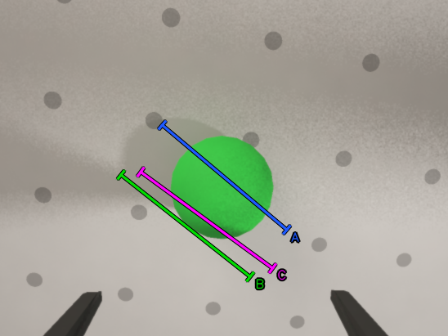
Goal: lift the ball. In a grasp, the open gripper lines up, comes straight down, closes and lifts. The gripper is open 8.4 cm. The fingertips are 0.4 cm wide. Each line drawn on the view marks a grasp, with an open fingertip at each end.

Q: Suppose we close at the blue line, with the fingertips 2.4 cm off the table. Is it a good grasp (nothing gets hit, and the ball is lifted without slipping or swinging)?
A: Yes.
